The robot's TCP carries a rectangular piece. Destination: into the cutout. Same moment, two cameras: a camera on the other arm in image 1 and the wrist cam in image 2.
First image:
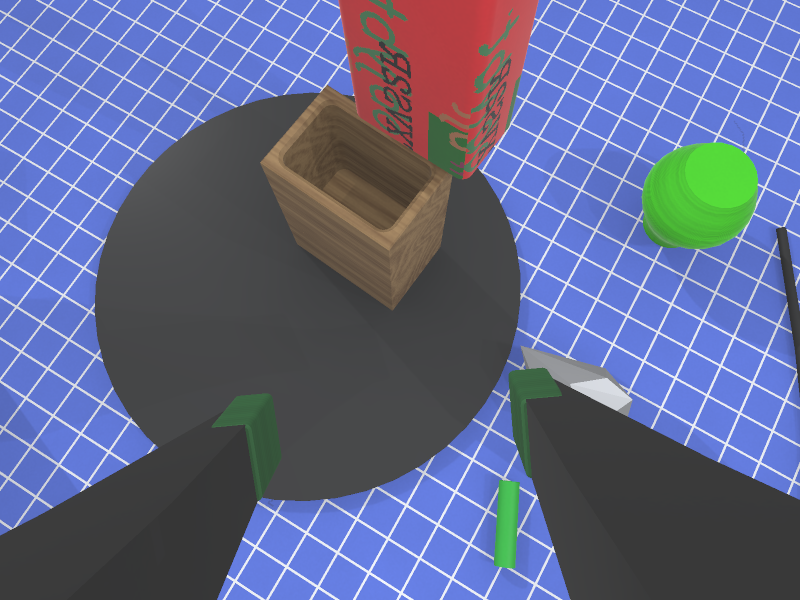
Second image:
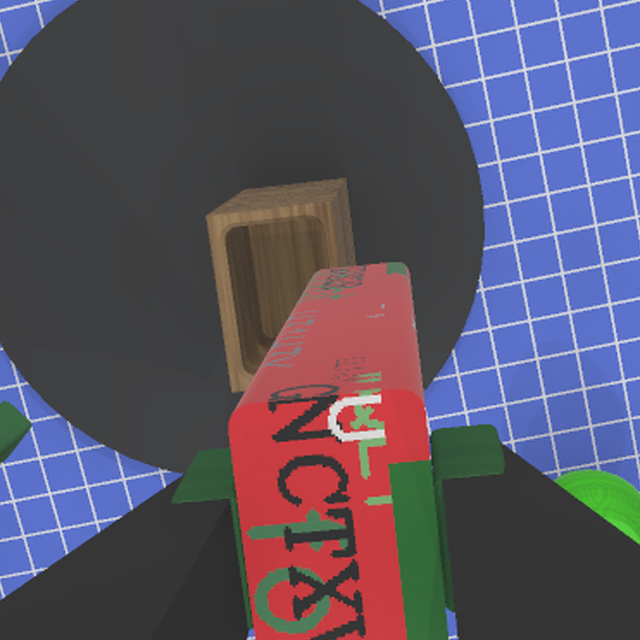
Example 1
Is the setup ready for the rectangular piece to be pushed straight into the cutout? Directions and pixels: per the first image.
Not yet. Swing the rectangular piece's tail end 2° closer to the camera, pivoting on its tip. Shift the rectangular piece 19.1 mm left and 8.5 mm closer to the camera. Then guide it straight in.
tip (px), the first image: (432, 116)
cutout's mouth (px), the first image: (356, 163)
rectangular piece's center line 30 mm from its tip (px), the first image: (435, 28)
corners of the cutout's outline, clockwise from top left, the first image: (329, 98), (436, 168), (386, 232), (277, 159)
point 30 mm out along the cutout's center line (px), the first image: (346, 94)
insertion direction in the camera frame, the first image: [0.00, 0.27, 0.96]
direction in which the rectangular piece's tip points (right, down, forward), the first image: [0.03, 0.30, 0.95]
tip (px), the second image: (367, 342)
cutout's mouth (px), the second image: (280, 299)
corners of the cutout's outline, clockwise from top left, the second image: (222, 228), (319, 217), (337, 368), (243, 378)
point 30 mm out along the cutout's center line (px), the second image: (263, 330)
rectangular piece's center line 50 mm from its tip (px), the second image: (360, 398)
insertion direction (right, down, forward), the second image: [0.04, -0.20, 0.98]
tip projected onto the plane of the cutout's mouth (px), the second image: (368, 334)
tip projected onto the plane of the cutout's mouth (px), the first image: (431, 131)
